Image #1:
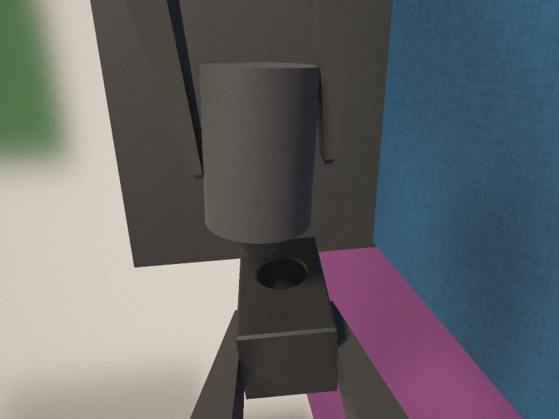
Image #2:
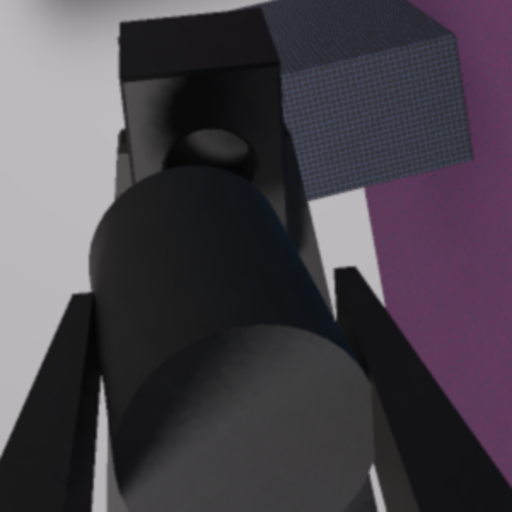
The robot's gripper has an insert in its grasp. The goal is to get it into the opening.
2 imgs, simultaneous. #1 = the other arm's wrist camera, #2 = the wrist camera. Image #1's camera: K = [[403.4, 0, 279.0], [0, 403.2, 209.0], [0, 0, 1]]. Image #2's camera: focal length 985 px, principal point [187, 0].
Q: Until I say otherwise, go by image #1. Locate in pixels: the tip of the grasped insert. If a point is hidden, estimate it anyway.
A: [257, 250]

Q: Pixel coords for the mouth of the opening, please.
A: [281, 271]

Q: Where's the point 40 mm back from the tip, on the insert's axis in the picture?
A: [259, 106]

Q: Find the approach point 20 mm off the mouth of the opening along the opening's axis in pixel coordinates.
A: [276, 214]

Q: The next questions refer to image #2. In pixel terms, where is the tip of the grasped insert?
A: [177, 227]

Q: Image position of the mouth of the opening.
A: [210, 171]

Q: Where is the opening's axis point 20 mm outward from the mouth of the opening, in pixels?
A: [222, 244]

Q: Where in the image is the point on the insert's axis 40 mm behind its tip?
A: [230, 388]

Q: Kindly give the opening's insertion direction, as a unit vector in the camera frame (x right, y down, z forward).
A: [-0.06, -0.36, 0.93]

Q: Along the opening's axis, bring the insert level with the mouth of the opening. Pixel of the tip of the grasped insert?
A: [174, 190]

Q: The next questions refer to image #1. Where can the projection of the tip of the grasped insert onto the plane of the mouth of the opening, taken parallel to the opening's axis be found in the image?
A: [261, 279]

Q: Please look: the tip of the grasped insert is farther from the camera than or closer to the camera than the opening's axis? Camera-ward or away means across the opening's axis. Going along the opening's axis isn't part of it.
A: closer

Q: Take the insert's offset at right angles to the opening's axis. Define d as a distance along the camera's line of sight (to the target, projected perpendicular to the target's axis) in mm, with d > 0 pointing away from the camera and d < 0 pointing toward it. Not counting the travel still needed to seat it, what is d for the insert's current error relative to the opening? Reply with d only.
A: -2.6

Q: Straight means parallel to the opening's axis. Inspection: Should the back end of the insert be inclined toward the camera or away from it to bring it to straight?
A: The back end should be inclined 6.2° toward the camera.

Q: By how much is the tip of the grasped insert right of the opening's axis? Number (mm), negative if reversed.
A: -6.3

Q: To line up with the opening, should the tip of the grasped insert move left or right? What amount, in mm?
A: right, 6.3 mm

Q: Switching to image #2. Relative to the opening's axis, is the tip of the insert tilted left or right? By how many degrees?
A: left, 6.4 degrees

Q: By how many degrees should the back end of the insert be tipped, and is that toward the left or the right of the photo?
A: 6.4°, toward the left.
